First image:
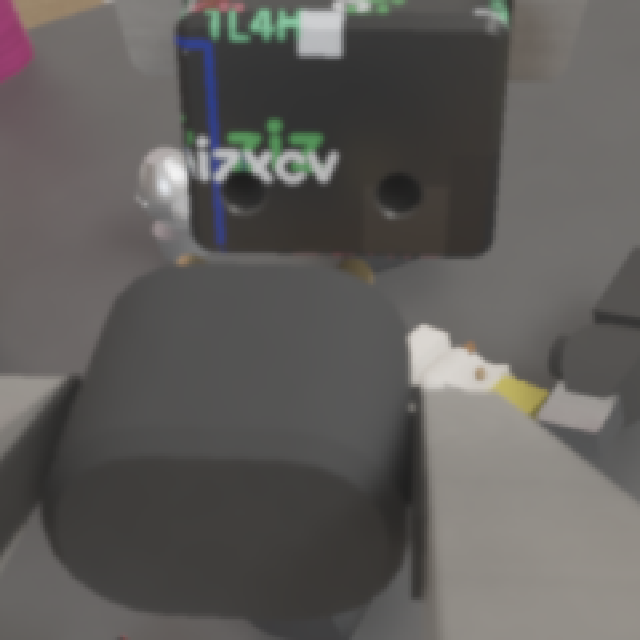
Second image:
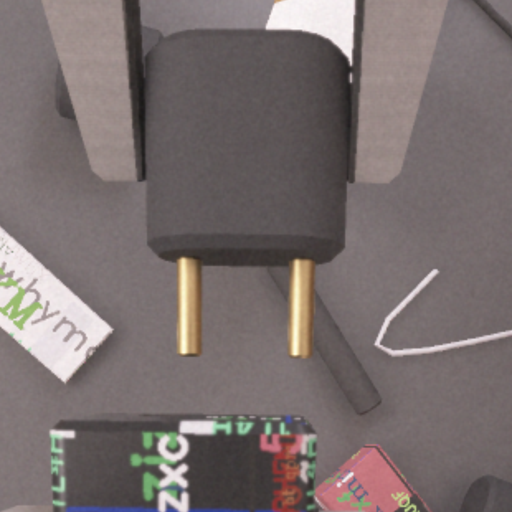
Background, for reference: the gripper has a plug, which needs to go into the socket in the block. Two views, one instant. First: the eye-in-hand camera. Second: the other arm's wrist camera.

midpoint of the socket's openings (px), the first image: (320, 193)
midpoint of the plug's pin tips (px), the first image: (273, 270)
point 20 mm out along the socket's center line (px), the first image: (308, 277)
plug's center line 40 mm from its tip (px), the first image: (231, 487)
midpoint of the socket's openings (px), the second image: (212, 416)
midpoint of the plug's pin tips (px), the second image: (244, 357)
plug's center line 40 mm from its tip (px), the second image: (247, 105)
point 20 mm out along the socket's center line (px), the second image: (212, 292)
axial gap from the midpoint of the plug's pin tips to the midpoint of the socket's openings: 9.9 mm
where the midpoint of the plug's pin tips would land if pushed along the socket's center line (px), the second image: (244, 415)
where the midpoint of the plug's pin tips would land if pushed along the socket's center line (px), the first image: (280, 230)
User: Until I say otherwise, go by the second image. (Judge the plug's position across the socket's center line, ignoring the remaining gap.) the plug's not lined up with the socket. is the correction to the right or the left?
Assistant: to the left
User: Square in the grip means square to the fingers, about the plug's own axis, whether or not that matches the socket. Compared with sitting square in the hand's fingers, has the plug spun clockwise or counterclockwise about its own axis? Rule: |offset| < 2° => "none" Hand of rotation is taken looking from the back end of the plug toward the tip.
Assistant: none
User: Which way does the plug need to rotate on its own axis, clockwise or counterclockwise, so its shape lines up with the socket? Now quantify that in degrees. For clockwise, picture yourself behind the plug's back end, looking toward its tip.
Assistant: 0°
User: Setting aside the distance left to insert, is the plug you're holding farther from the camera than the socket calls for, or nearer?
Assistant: Farther
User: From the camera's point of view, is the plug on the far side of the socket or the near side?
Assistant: The far side
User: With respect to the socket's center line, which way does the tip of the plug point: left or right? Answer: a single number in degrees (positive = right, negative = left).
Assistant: 0
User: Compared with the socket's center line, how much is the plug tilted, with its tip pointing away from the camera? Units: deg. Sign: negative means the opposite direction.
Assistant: 0
